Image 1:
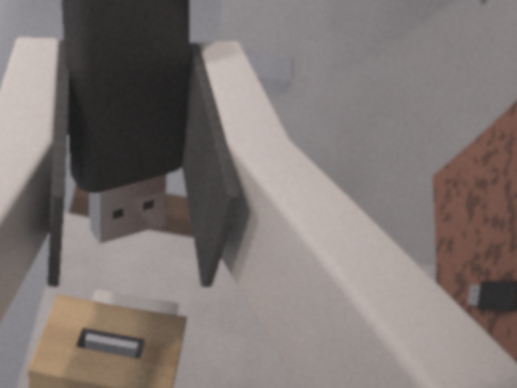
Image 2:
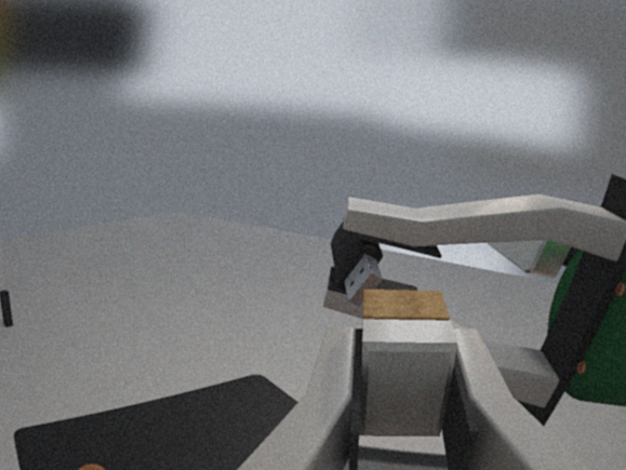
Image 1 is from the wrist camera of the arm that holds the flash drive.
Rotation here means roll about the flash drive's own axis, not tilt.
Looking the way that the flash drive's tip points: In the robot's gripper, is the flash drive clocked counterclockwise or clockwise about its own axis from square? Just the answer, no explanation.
Counterclockwise
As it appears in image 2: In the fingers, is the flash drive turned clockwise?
Yes
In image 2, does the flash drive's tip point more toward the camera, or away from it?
Toward
